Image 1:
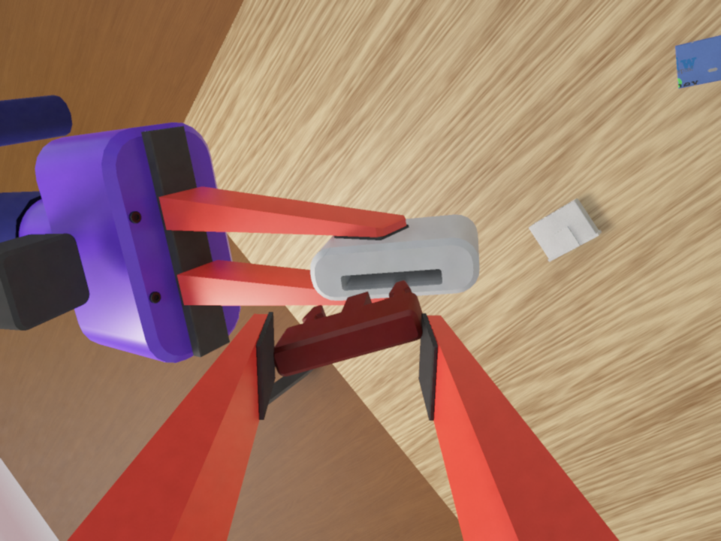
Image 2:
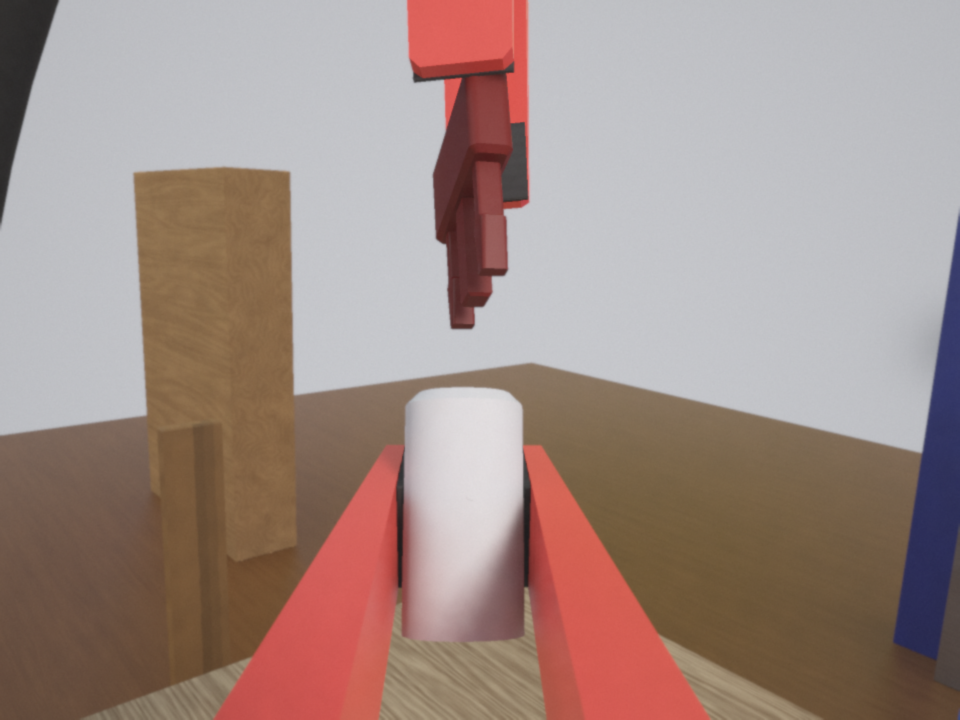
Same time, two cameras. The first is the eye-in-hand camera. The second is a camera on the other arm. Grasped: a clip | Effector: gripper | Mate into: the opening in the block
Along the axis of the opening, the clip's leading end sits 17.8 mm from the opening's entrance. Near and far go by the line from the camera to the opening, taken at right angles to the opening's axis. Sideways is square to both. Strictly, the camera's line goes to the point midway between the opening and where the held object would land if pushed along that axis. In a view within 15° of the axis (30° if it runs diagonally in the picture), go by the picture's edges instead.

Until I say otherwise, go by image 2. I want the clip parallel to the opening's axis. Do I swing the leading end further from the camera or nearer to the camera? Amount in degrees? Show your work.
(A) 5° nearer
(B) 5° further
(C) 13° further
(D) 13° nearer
Leading end at [476, 301]
30 mm back along its center line: [466, 145]
If it were straight, that would be at [476, 136]
The difference has a component of 7.3 px further from the camera
At about 2.8 px/mm, that's 7.3 / 2.8 = 2.6 mm
Its tail end leans asin(2.6 / 30) = 5° that way, so its leading end points nearer to the camera
=> B
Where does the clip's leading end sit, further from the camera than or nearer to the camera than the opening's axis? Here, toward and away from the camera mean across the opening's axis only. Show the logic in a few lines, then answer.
Image 2: leading end at [476, 301], opening at [478, 412]
Image 1: leading end at [360, 300], opening at [390, 280]
Let g be the gap along the axis, d the offset away from image 2's camera, and s the offset to the right in image 2
s ≈ -0.3 mm
In image 2 it looks 18.5 mm out along the axis: 0.99 g - 0.15 d = 18.5
In image 1 it looks -5.6 mm across the axis (right is positive): 0.9 d + 0.45 s = -5.6
Solving: g = 17.8 mm, d = -6.1 mm
=> nearer
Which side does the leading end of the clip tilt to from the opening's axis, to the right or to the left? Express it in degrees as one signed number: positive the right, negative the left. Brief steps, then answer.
Leading end at [476, 301]
30 mm back along its center line: [466, 145]
If it were straight, that would be at [476, 136]
The difference has a component of 10.1 px to the left
At about 5.67 px/mm, that's 10.1 / 5.67 = 1.8 mm
Its tail end leans asin(1.8 / 30) = 3° that way, so its leading end points to the right
=> +3
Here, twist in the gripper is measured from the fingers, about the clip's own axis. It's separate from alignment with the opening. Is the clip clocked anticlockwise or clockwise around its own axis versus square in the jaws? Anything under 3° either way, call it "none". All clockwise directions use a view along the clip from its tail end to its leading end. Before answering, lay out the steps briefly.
Across its leading end, its midline runs from [464, 301] to [488, 302]
Square in the fingers, that would run from [464, 303] to [489, 300]
So it's rolled about 19° anticlockwise
=> anticlockwise
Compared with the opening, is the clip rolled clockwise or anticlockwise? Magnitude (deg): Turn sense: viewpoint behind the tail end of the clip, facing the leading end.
anticlockwise, 12°
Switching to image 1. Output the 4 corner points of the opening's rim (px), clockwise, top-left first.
[340, 275], [441, 268], [442, 284], [342, 290]
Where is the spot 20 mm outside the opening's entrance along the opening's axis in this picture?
[381, 303]
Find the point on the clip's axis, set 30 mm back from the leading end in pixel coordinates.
[347, 339]
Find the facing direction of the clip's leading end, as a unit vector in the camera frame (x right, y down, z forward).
[0.10, -0.25, 0.96]
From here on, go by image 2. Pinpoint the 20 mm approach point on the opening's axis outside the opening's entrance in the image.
[478, 299]
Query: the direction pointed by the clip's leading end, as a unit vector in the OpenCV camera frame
[0.06, 0.96, -0.28]
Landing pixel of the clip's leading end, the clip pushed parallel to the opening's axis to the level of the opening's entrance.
[476, 406]
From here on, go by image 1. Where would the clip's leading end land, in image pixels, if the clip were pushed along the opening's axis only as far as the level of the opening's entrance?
[370, 280]
